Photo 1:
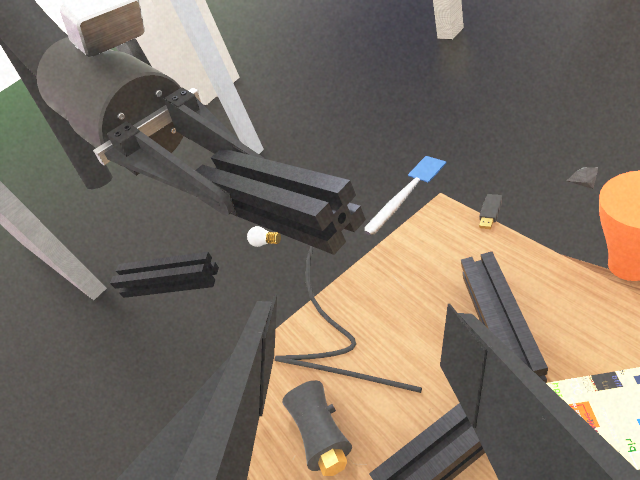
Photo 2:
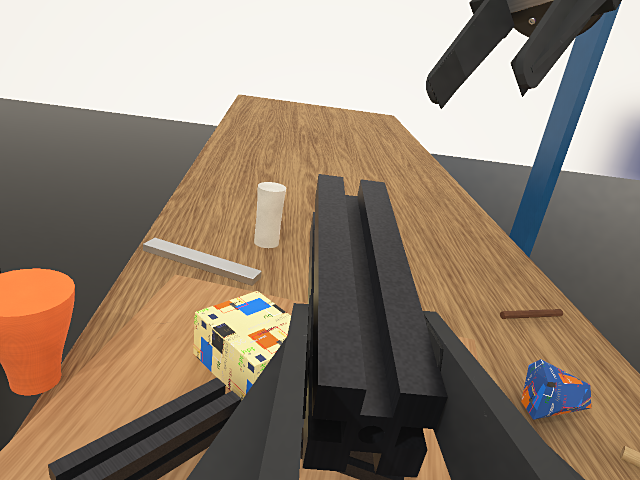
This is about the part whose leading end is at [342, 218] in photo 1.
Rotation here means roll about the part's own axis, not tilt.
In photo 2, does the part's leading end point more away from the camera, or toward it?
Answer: away
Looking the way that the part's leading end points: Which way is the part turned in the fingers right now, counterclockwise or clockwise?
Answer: clockwise
